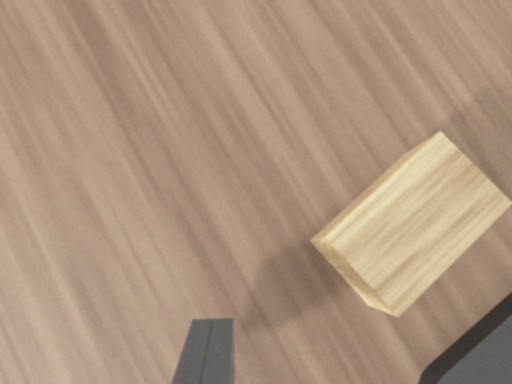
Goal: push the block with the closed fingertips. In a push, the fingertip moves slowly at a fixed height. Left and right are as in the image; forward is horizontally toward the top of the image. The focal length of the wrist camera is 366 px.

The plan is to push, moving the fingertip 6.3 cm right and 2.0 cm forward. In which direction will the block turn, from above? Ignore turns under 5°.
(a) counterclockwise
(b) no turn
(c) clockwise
a

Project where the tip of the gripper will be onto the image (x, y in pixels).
(425, 276)

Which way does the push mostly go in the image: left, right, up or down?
right
